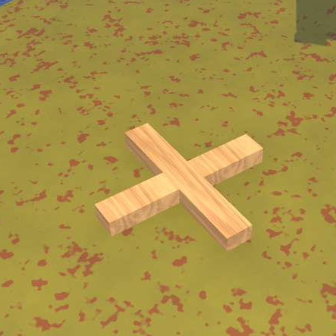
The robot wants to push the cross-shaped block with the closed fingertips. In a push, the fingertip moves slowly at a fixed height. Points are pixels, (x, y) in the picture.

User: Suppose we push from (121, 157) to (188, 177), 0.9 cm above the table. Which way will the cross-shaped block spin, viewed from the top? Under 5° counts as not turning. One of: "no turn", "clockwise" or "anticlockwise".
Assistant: clockwise
